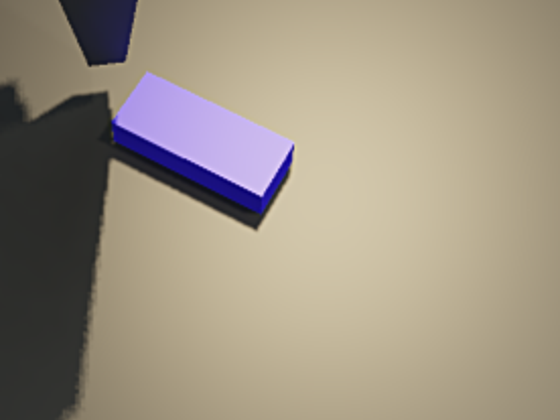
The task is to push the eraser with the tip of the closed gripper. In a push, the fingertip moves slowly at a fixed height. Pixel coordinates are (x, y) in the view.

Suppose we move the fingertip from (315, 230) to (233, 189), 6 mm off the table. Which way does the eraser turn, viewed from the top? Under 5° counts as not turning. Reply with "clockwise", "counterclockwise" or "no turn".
clockwise
